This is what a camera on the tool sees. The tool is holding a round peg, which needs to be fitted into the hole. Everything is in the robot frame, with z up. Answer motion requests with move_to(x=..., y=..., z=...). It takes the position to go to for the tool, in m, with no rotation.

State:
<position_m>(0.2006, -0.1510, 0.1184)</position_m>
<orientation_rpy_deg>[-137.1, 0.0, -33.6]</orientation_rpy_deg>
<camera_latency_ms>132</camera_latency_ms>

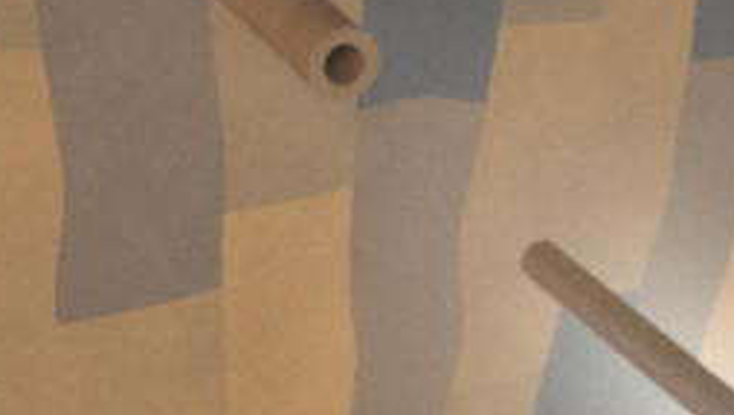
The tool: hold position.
move_to(x=0.2006, y=-0.1510, z=0.1184)
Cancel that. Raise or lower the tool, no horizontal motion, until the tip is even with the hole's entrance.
move_to(x=0.2006, y=-0.1510, z=0.0761)
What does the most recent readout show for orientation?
[-137.1, 0.0, -33.6]
